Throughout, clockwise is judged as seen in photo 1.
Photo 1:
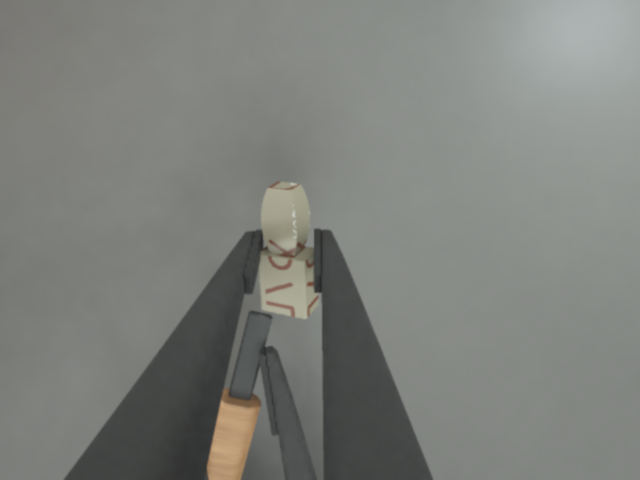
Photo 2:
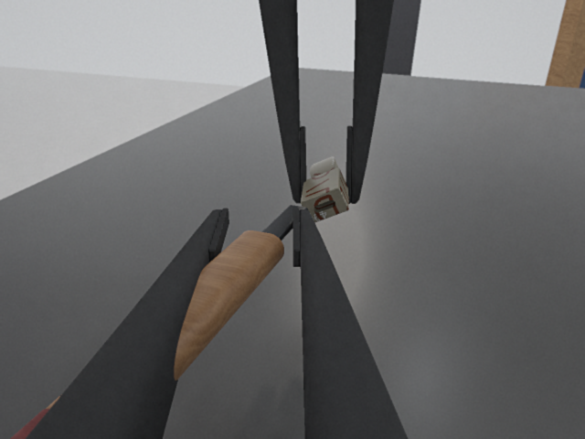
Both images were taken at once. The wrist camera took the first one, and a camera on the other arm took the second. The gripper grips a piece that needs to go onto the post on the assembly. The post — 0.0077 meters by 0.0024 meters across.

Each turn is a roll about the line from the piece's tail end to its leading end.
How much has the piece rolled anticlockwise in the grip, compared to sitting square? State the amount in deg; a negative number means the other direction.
-23

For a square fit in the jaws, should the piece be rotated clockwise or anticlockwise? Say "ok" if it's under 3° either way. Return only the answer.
anticlockwise
